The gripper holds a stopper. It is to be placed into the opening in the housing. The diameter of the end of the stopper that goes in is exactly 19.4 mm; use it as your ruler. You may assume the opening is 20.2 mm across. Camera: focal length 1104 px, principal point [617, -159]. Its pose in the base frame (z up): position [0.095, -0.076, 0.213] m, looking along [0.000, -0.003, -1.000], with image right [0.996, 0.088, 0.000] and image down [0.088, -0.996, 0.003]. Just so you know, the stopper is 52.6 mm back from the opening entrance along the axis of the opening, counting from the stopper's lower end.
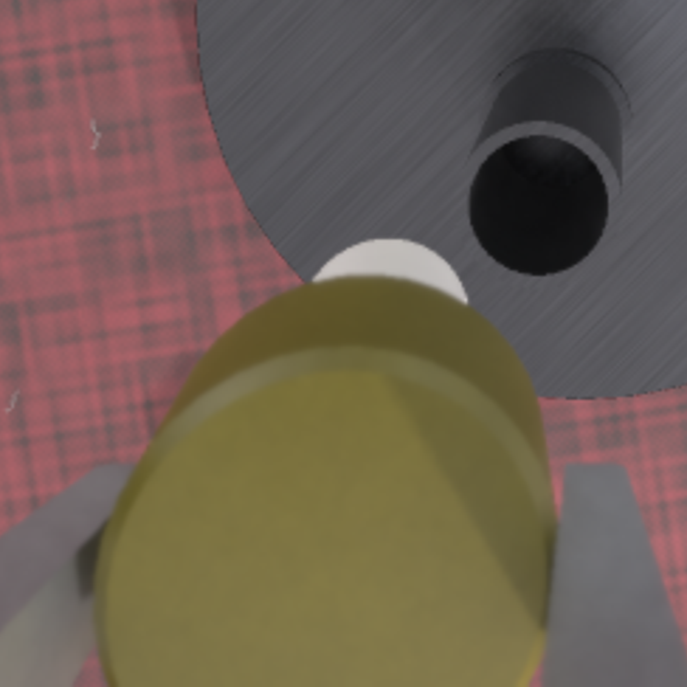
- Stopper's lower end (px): [384, 324]
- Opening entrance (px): [538, 205]
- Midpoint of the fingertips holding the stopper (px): [365, 488]
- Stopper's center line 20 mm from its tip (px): [365, 421]
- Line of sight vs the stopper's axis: 20°
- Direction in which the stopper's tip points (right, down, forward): [-0.13, 0.05, 0.99]
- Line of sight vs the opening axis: 19°
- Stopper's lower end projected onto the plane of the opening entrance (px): [461, 162]
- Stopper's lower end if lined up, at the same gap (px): [498, 387]
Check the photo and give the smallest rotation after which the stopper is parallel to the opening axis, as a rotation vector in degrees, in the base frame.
[4, -7, 0]
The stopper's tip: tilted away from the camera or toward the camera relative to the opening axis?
Away
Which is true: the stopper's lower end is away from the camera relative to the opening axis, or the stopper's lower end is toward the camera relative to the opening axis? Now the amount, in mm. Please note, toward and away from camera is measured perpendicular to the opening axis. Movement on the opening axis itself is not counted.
2.2 mm toward
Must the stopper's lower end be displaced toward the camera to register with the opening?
No
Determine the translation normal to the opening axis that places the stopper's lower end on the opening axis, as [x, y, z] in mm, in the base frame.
[11.5, -5.1, 0.0]
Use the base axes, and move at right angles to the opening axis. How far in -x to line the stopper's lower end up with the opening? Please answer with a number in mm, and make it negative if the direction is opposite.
-11.5
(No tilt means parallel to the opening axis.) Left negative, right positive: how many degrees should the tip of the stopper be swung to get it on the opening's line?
6°
